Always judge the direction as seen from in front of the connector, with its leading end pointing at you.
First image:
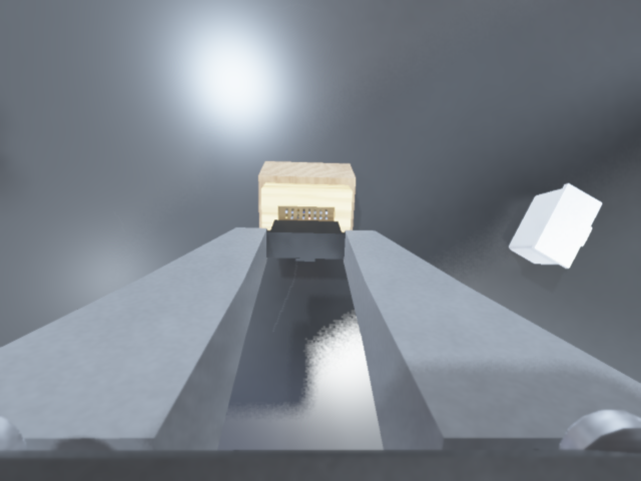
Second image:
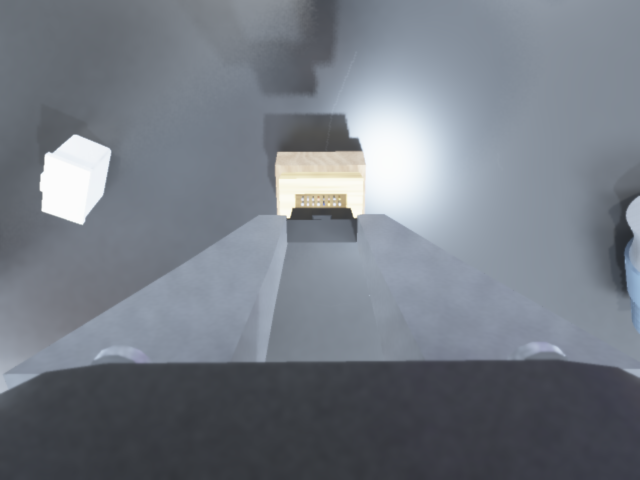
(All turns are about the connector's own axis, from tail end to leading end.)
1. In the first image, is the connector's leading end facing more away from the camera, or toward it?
away
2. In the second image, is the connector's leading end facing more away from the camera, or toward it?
away
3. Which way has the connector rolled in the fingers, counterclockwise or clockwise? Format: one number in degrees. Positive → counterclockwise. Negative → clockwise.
0
